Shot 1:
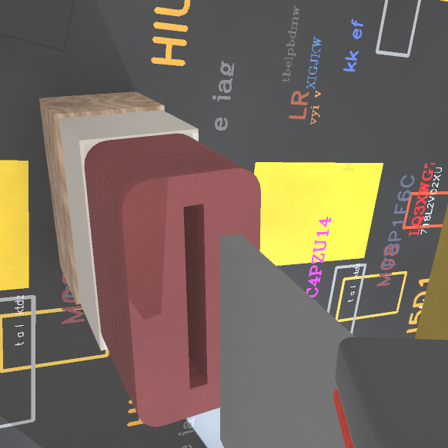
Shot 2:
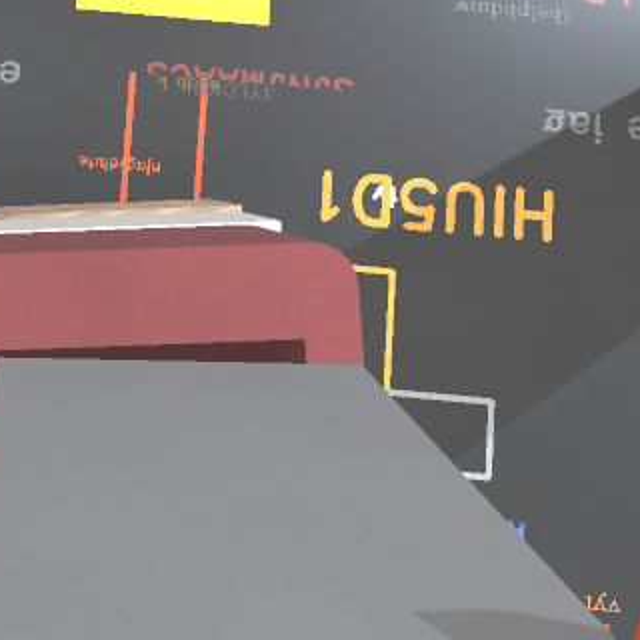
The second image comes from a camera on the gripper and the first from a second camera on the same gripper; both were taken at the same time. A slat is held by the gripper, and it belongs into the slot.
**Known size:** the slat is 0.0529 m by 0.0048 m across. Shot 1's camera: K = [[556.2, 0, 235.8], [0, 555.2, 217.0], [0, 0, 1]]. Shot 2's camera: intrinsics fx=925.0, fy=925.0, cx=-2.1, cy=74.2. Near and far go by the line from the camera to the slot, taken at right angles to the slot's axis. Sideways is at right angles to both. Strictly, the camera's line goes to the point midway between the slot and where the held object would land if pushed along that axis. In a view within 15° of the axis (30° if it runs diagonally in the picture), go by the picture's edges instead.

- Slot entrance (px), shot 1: (196, 302)
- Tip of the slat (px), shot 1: (229, 341)
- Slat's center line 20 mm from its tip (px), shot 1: (260, 388)
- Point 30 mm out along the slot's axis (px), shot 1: (249, 366)
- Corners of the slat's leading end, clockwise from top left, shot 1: (219, 235), (240, 233), (238, 435), (220, 439)
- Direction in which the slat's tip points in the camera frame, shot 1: [-0.33, -0.27, 0.91]
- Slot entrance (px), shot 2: (145, 361)
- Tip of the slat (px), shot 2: (176, 376)
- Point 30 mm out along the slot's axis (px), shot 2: (180, 410)
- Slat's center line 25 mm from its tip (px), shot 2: (201, 450)
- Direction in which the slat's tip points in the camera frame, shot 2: [0.08, -0.03, 1.00]
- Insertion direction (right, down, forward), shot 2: [0.00, 0.09, 1.00]
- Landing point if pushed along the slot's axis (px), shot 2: (156, 352)
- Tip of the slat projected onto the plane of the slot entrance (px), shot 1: (201, 307)
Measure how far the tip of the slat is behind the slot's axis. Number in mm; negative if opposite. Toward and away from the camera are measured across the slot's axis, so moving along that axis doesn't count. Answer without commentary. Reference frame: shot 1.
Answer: 2
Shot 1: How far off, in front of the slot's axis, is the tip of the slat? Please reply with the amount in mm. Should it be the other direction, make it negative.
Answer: -2
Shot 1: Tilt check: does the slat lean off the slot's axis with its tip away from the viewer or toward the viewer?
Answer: Away
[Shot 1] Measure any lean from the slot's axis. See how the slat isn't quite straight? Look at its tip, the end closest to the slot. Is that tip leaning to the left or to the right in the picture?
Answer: Right
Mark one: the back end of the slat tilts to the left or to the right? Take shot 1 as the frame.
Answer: left
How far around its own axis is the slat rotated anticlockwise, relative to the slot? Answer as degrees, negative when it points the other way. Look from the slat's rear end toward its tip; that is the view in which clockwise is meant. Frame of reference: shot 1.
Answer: -2.1
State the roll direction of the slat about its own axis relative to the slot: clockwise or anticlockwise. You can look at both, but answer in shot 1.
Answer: Clockwise
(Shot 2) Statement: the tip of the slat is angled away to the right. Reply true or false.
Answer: true
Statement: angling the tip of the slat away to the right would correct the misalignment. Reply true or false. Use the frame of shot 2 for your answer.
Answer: false
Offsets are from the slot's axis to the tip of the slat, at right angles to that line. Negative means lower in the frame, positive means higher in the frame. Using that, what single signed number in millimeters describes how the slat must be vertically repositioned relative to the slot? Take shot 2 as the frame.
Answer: -1 mm
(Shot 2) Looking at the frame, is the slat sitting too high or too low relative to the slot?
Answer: Too high
